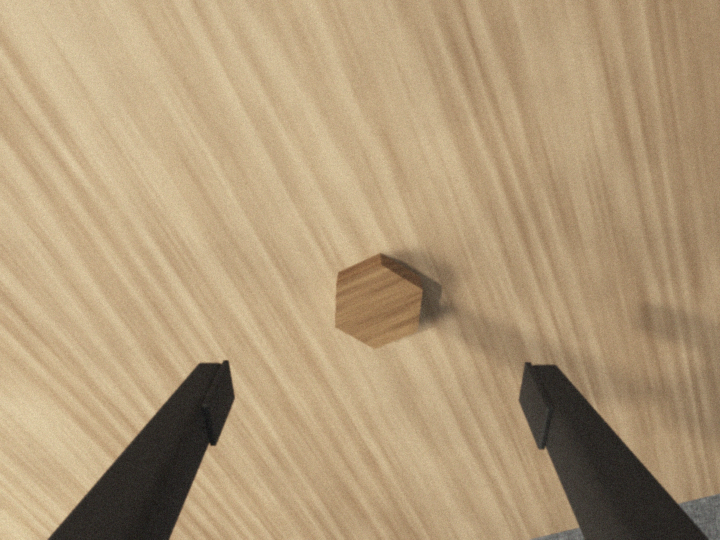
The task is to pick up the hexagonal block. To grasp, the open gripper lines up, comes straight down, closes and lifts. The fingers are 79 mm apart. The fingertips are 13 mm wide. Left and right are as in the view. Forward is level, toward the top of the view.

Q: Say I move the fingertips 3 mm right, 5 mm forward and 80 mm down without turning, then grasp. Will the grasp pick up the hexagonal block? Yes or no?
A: No
